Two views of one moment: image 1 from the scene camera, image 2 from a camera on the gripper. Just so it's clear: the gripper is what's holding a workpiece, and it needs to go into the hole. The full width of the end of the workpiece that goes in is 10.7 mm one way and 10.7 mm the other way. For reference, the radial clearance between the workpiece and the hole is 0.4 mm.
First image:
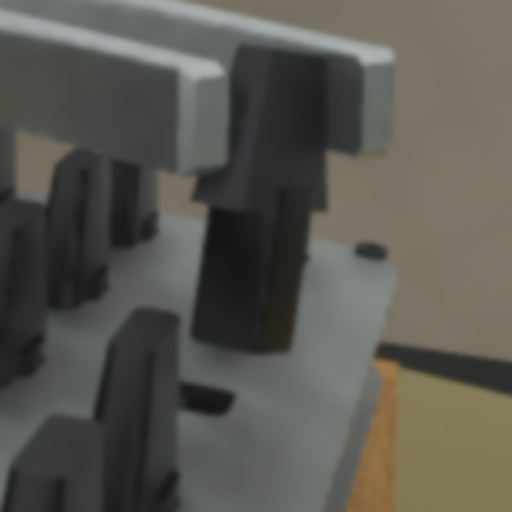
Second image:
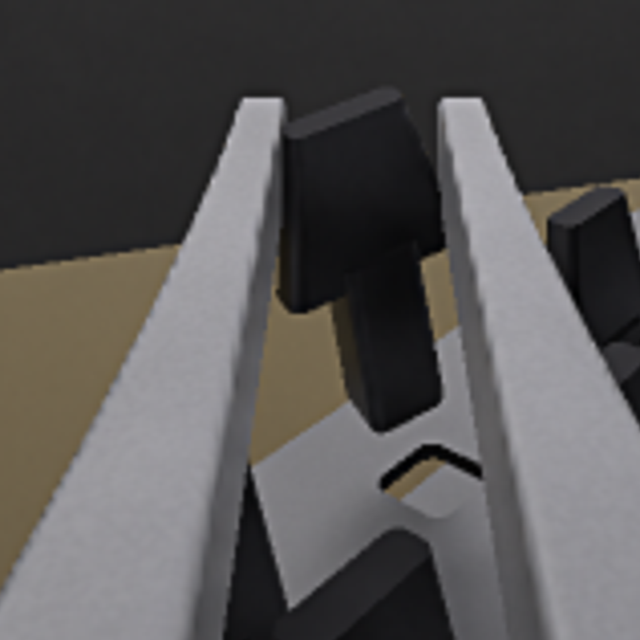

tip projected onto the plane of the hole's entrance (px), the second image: (399, 461)
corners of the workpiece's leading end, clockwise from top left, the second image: (344, 392), (411, 359), (447, 401), (377, 438)
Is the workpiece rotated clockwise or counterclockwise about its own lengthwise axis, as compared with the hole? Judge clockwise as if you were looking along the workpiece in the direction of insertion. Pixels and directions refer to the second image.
clockwise
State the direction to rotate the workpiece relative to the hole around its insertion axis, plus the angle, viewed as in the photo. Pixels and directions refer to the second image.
counterclockwise, 22°
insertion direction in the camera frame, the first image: [-0.10, 0.98, 0.19]
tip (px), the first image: (240, 346)
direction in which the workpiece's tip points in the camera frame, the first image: [-0.14, 0.99, 0.03]
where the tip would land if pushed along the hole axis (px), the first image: (232, 405)
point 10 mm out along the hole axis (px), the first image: (197, 323)
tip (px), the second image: (395, 396)
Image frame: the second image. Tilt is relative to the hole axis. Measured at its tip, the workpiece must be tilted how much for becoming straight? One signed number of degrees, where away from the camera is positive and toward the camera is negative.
-7°
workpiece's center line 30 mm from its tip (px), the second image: (354, 175)
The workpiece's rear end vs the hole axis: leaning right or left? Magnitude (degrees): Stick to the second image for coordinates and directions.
left, 6°
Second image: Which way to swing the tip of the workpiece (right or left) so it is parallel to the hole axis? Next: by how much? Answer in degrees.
left, 6°
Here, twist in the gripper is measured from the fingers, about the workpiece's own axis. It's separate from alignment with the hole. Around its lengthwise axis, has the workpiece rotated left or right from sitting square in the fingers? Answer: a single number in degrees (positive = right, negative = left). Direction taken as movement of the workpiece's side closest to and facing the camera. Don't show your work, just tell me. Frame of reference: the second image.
25
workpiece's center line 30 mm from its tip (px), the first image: (274, 115)
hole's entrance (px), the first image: (188, 396)
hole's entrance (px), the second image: (434, 478)
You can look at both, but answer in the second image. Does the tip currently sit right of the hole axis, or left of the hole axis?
left
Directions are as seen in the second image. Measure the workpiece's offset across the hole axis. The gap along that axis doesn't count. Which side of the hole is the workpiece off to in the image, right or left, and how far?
Left, 4.3 mm
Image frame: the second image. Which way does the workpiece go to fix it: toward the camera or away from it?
Toward the camera, 3.9 mm.
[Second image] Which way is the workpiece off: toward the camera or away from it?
Away from the camera, 3.9 mm.
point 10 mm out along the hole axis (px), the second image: (428, 395)
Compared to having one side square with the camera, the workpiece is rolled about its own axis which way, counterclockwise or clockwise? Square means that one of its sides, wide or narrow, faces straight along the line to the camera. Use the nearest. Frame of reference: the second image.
counterclockwise
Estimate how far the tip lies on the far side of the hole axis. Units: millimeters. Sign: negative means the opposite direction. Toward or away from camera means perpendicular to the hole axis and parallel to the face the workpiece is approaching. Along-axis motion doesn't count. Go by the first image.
-0.7
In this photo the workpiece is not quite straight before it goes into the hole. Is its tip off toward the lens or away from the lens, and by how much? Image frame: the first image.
Toward the lens, 9°
